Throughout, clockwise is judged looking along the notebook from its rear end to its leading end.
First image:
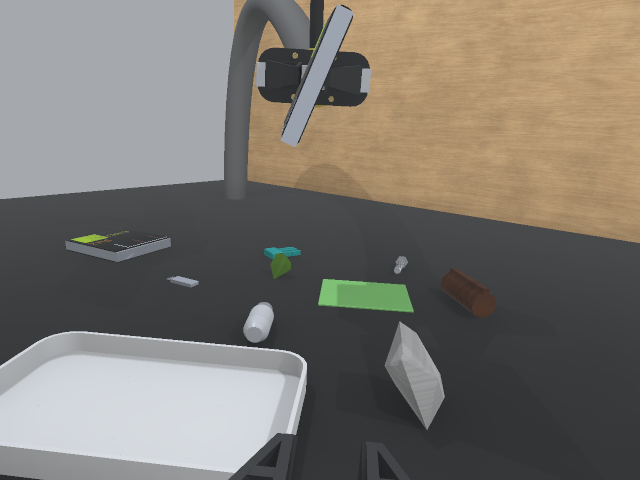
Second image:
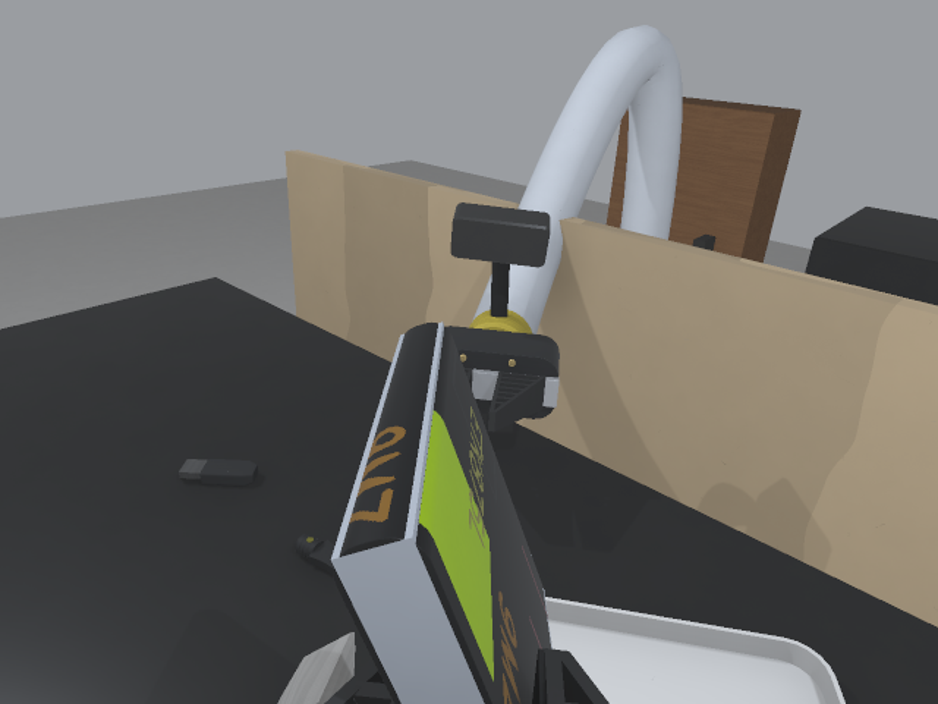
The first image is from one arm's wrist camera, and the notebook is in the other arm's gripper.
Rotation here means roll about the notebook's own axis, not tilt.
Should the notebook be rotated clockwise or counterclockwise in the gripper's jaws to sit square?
clockwise
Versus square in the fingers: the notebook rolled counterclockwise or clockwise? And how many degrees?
counterclockwise, 21°
